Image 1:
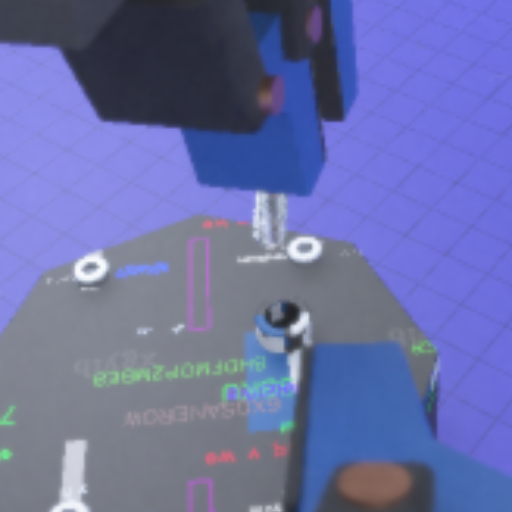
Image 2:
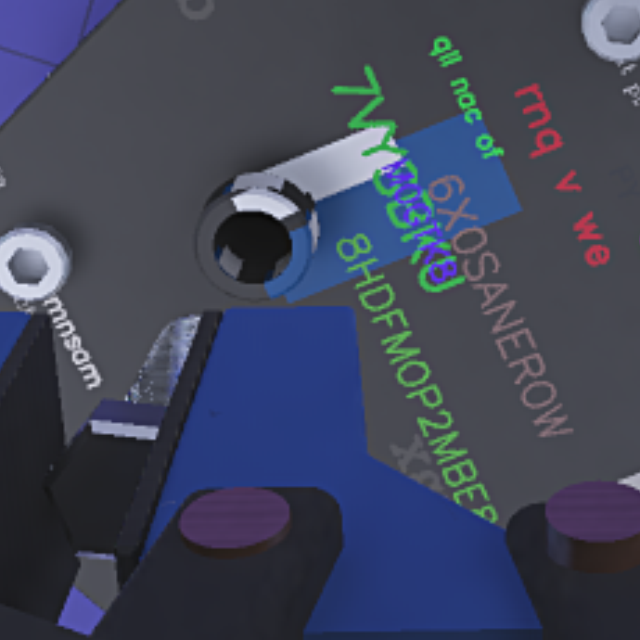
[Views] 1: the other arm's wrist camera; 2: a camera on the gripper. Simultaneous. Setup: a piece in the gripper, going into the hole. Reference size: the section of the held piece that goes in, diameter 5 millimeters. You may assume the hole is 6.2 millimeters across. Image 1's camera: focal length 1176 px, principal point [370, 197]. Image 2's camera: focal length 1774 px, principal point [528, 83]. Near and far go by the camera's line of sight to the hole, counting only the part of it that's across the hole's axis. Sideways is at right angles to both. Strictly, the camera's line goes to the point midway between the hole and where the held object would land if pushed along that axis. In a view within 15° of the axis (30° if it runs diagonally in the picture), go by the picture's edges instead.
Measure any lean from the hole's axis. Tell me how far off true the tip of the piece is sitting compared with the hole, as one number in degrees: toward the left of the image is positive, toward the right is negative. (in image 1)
6°

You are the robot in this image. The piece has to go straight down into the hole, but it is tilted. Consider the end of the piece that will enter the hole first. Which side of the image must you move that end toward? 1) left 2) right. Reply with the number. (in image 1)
2

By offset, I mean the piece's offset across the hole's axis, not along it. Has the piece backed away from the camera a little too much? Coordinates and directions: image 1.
Yes

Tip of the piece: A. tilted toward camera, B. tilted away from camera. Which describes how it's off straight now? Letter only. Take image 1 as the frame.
B

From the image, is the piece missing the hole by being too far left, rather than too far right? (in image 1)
Yes
